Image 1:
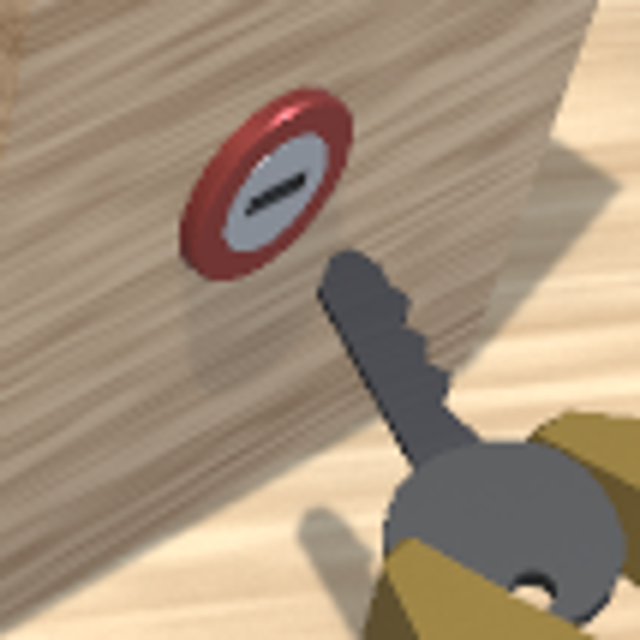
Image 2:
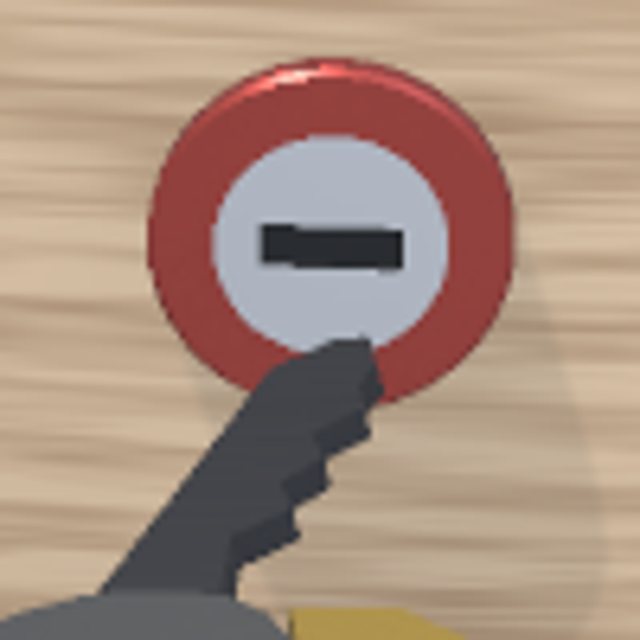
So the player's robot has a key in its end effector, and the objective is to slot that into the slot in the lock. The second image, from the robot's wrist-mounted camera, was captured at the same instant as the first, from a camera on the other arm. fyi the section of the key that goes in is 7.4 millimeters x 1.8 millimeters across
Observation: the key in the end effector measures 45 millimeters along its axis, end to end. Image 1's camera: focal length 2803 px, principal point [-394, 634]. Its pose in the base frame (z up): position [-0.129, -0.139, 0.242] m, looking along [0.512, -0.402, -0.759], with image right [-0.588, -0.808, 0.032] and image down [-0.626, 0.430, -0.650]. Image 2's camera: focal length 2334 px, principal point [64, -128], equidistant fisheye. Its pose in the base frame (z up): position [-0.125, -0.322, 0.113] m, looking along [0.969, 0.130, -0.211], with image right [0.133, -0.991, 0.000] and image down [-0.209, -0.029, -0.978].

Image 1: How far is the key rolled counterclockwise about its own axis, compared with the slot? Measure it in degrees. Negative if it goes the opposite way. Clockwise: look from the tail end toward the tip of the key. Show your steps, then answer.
Across its tip, its midline runs from [330, 260] to [351, 252]
Matched to the slot, that would run from [330, 258] to [351, 254]
So it's rolled about 17° counterclockwise
Answer: 17

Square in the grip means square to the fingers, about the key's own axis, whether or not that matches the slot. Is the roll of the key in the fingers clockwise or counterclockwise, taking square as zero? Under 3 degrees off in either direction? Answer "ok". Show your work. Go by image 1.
Across its tip, its midline runs from [330, 260] to [351, 252]
Square in the fingers, that would run from [331, 257] to [351, 255]
So it's rolled about 20° counterclockwise
Answer: counterclockwise

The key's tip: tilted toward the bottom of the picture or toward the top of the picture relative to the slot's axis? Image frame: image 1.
up

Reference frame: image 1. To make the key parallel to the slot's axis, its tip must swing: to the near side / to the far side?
near side

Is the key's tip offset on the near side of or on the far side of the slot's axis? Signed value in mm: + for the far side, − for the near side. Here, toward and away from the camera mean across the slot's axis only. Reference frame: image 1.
3.2

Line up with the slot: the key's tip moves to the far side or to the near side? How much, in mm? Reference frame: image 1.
near side, 3.2 mm
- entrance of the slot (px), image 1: [276, 193]
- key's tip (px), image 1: [341, 256]
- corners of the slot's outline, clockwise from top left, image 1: [248, 199], [308, 168], [302, 188], [243, 219]
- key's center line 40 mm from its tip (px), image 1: [526, 589]
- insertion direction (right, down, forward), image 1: [-0.59, -0.63, 0.51]
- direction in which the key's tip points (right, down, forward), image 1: [-0.28, -0.82, 0.50]
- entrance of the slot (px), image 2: [330, 247]
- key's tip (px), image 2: [354, 352]
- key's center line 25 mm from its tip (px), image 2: [163, 618]
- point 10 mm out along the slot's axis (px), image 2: [326, 315]
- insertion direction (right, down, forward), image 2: [0.13, -0.21, 0.97]
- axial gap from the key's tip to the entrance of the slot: 8.1 mm
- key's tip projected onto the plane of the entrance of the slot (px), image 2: [357, 295]
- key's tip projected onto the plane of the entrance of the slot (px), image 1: [281, 210]

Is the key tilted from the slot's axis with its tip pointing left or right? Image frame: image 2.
right

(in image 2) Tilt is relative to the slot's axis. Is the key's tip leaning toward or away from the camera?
It's leaning toward the camera.
